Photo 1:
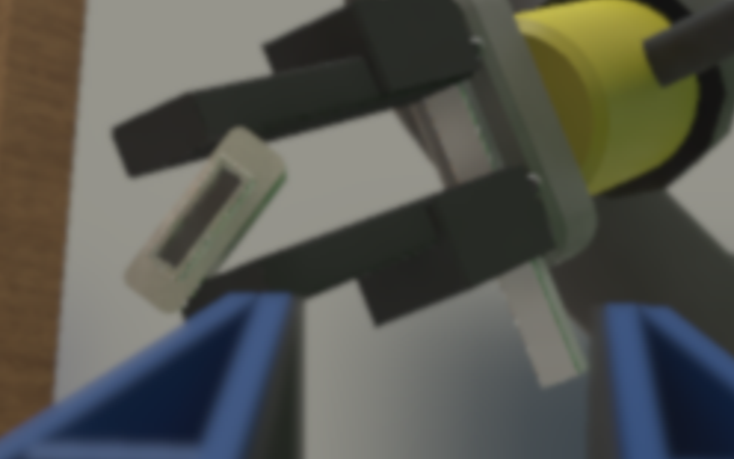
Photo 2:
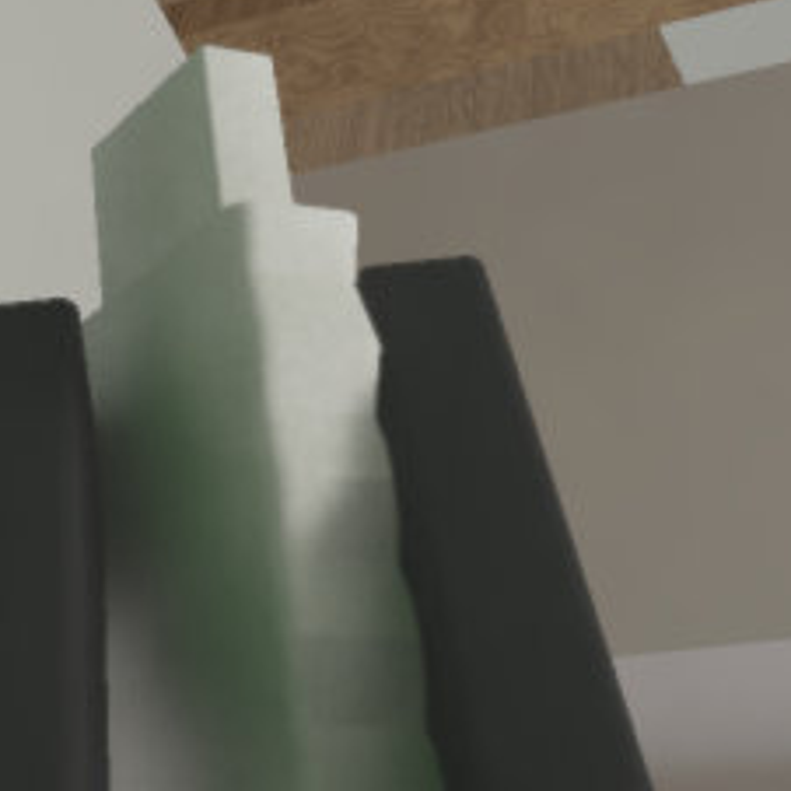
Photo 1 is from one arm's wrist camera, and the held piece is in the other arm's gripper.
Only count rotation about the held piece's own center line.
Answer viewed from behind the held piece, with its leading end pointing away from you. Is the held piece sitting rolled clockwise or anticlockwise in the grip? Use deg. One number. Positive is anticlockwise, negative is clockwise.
-31

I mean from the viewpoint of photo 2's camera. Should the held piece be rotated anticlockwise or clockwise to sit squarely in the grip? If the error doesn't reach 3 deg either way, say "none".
anticlockwise

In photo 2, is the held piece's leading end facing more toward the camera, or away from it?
away

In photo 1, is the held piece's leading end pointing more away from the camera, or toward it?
toward

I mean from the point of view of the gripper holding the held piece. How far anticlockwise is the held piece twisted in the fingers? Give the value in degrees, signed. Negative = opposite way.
-31
